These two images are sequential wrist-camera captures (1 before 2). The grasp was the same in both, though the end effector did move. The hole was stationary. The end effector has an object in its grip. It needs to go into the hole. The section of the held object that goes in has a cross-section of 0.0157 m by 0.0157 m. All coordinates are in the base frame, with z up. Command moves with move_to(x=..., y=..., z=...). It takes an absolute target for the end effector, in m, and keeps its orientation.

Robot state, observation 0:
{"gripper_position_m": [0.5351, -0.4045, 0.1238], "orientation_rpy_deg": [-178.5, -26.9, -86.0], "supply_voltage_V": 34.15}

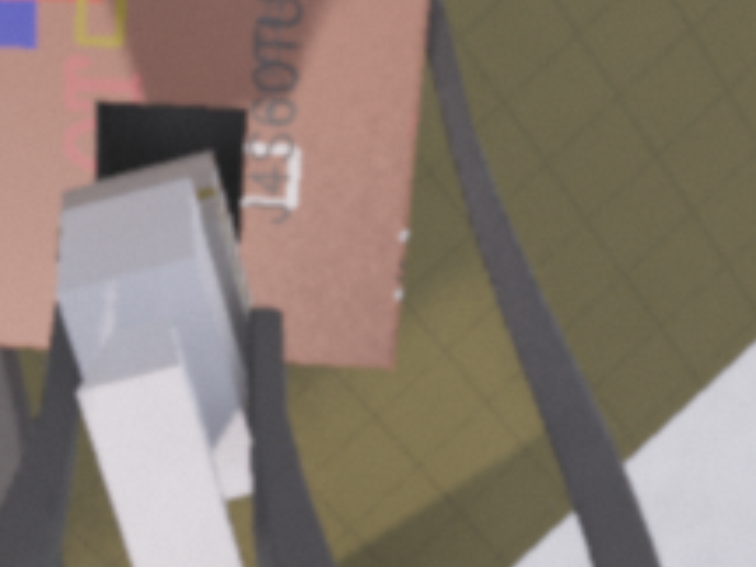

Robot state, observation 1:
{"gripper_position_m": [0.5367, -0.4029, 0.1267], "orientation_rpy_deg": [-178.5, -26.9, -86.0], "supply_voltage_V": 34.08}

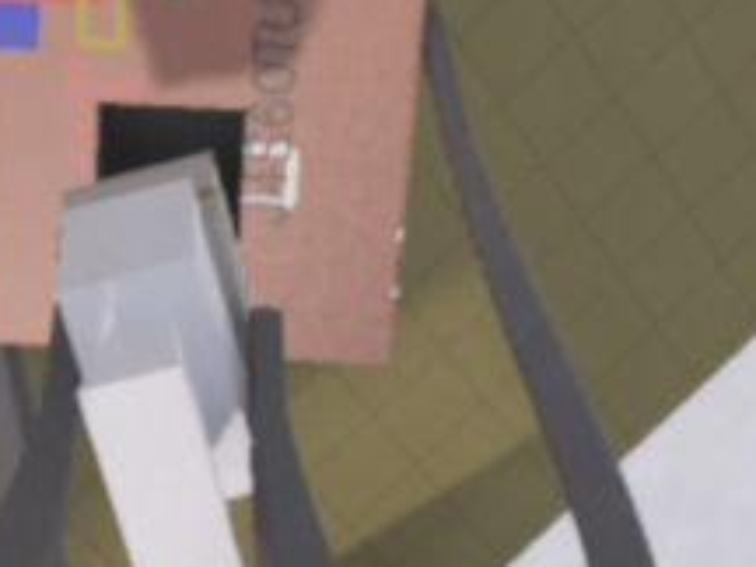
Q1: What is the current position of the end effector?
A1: [0.5367, -0.4029, 0.1267]
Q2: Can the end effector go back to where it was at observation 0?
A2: move_to(x=0.5351, y=-0.4045, z=0.1238)
